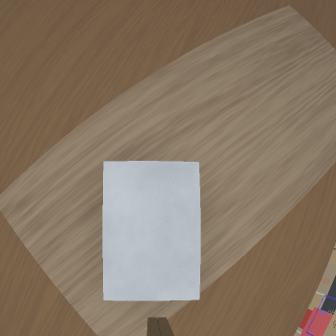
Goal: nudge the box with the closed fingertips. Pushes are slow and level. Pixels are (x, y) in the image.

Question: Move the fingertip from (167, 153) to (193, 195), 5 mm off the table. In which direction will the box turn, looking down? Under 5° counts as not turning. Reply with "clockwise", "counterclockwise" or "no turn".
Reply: clockwise
